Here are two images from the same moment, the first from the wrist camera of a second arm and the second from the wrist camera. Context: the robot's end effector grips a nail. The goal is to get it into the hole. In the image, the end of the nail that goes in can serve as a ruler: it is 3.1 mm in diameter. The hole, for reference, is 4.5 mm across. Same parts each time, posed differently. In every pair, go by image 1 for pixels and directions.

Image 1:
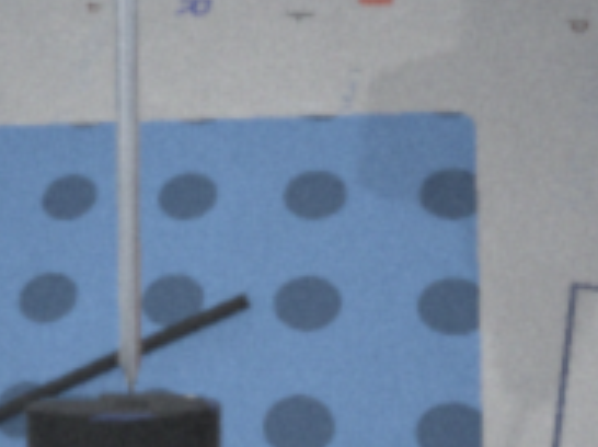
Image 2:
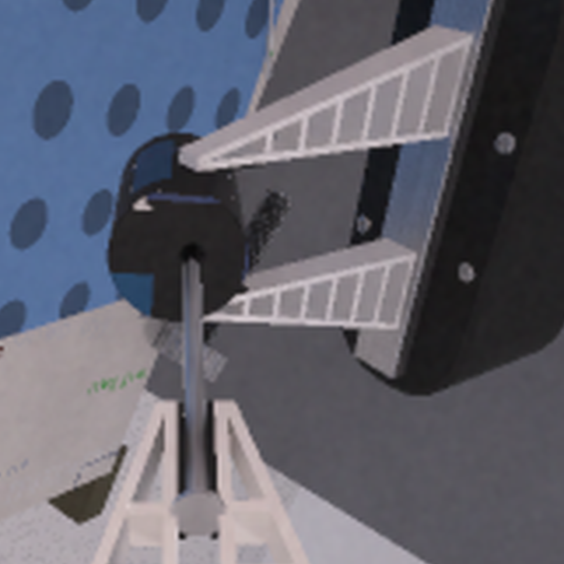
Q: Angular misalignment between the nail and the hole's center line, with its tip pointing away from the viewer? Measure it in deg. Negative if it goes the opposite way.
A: 0
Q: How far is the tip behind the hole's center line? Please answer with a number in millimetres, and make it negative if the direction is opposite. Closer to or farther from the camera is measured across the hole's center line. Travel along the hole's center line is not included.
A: 0.0

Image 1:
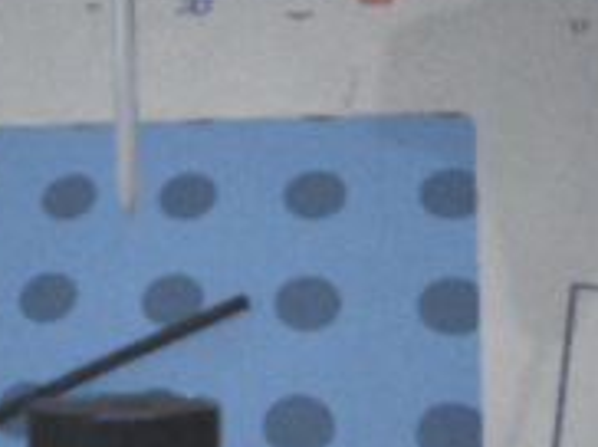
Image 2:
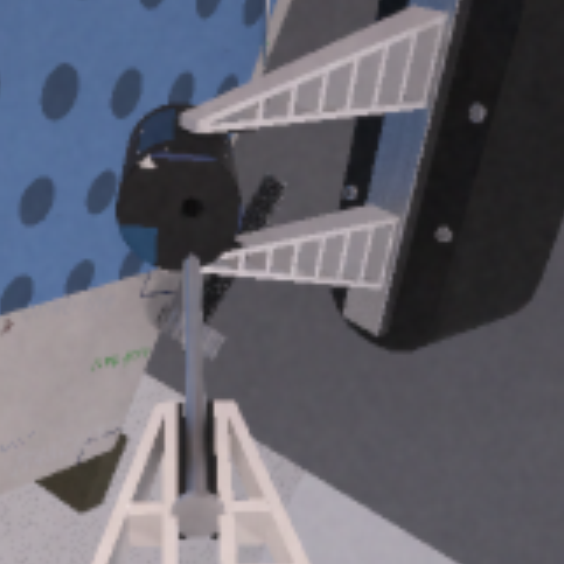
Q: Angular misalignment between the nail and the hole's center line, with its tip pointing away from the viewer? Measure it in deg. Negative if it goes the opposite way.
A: 0
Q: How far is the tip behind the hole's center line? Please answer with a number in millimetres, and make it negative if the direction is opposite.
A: 0.1

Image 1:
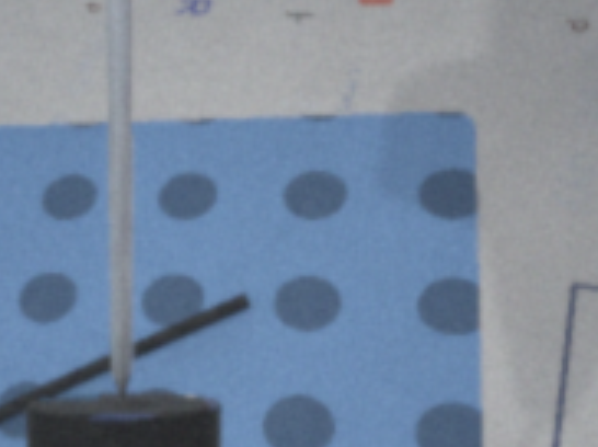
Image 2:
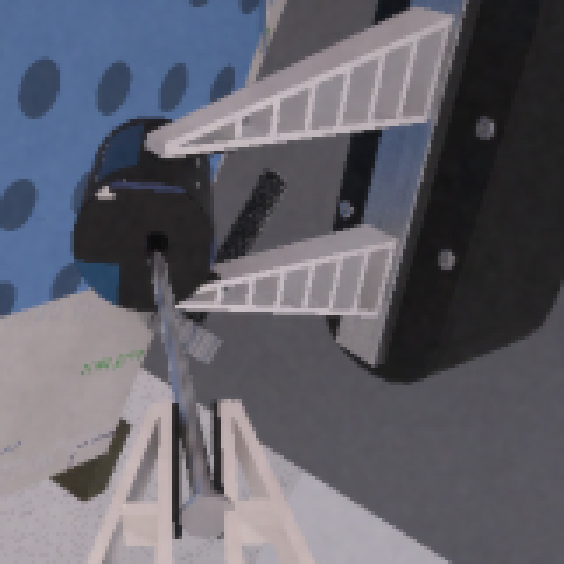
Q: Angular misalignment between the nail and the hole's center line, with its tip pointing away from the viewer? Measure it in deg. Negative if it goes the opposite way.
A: 7
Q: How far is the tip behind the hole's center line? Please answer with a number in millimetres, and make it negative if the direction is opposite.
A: 0.3

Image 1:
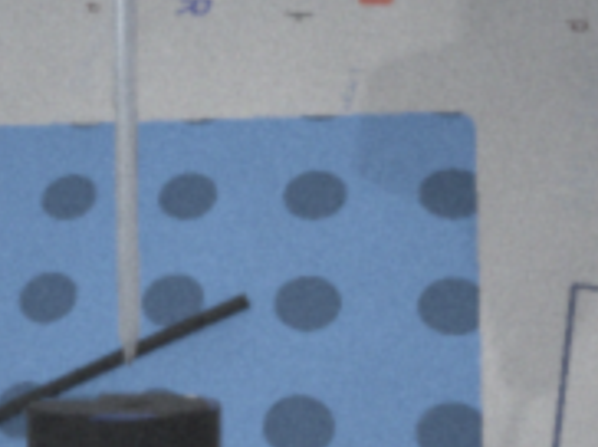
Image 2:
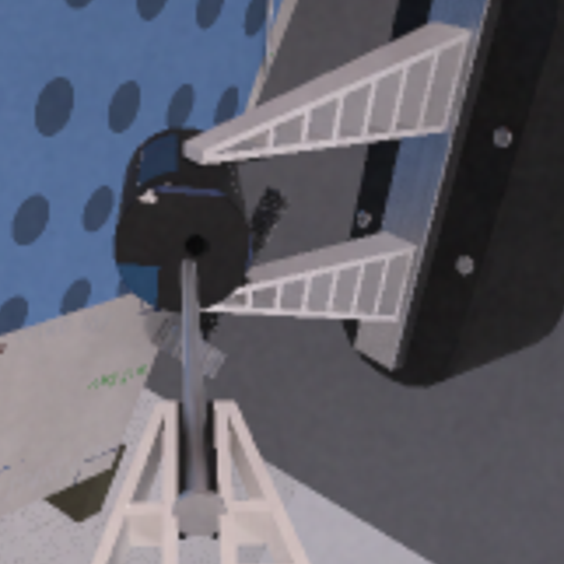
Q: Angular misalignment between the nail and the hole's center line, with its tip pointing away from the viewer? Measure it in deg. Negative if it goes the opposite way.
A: 0
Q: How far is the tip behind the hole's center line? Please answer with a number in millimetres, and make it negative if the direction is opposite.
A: 1.7

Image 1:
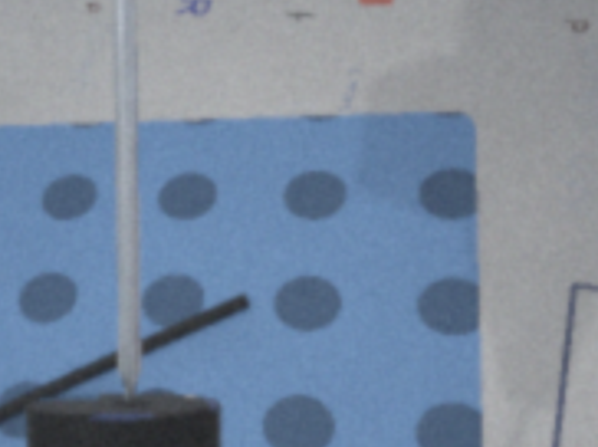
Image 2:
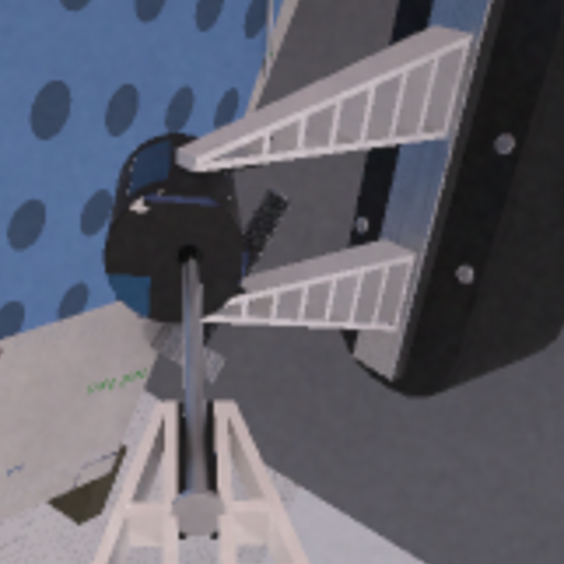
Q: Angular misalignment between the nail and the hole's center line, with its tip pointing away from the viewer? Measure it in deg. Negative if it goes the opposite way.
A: 0
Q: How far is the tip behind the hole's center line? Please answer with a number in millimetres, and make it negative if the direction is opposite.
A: -0.6
